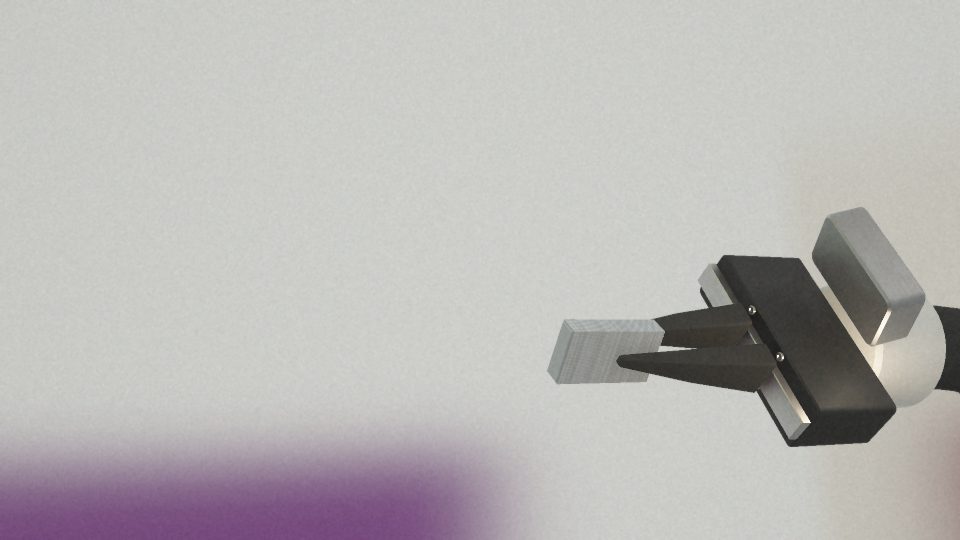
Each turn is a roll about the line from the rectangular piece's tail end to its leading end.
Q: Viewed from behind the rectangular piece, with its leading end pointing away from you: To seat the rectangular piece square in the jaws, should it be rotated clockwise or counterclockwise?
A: Counterclockwise
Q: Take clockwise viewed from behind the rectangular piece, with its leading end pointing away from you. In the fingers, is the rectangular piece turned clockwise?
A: Yes
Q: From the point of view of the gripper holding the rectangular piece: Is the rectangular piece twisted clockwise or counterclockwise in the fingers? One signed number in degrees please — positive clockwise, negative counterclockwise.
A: 16
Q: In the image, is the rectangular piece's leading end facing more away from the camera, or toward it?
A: Toward
